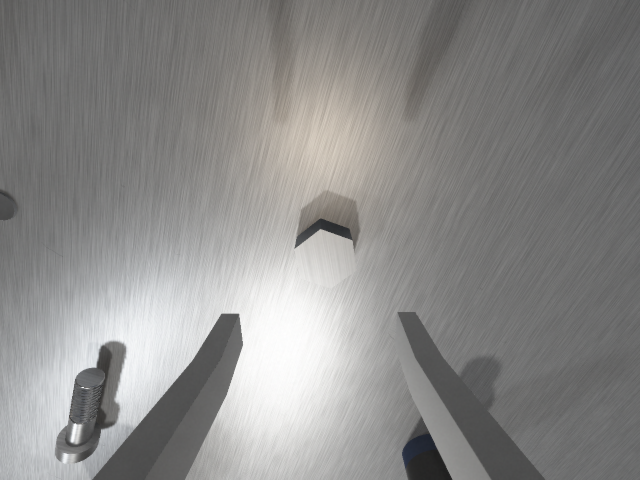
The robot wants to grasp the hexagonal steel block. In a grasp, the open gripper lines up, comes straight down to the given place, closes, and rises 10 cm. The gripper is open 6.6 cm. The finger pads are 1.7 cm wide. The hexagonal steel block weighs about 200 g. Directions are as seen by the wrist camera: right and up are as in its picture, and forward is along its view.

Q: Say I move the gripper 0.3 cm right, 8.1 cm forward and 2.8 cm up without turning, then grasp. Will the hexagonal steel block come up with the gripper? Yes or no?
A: Yes

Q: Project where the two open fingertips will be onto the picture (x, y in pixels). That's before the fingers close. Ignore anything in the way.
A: (275, 254) and (371, 253)

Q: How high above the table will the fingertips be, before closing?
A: 0.8 cm
